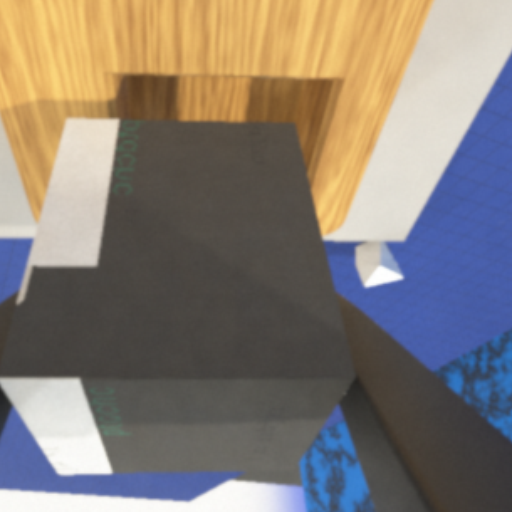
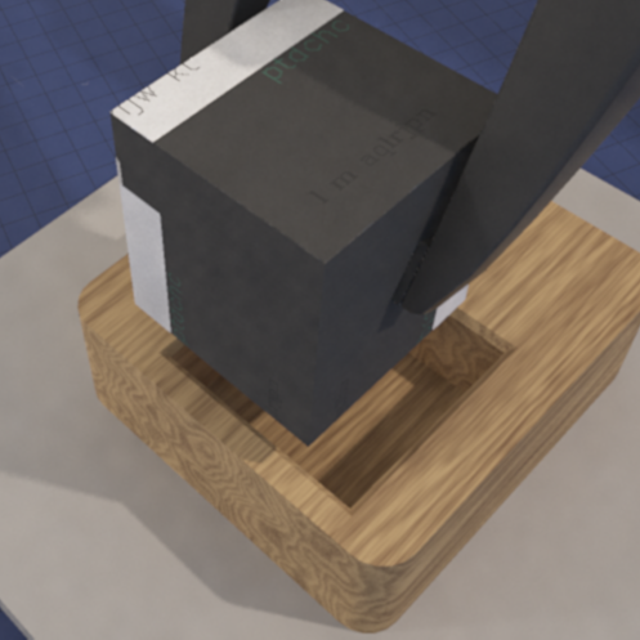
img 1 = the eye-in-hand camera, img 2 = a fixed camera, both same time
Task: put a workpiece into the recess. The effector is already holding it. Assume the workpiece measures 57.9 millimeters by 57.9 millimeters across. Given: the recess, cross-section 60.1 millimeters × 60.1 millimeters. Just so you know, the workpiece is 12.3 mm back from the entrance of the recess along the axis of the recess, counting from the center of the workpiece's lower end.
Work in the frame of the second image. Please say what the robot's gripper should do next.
Shift the workpiece 10.4 mm right and 4.9 mm towards the camera. Then guide it straight in.
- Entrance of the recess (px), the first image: [217, 161]
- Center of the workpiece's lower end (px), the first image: [181, 195]
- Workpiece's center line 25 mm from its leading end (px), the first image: [180, 267]
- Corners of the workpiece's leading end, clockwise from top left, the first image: [66, 117], [295, 122], [265, 252], [93, 251]
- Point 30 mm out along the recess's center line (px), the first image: [222, 239]
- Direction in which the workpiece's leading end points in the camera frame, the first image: [-0.02, -0.71, 0.70]
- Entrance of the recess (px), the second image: [336, 350]
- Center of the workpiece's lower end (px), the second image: [298, 302]
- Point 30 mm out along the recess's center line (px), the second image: [344, 276]
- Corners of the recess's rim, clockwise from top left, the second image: [169, 352], [325, 224], [506, 348], [350, 504]
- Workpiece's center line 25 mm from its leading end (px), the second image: [303, 236]
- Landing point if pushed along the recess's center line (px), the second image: [297, 331]
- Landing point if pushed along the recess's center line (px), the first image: [181, 166]
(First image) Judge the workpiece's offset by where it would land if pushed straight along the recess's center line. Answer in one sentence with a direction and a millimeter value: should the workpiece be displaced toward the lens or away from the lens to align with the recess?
It should be displaced 1.9 mm toward the lens.
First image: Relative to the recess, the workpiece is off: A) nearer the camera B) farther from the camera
B
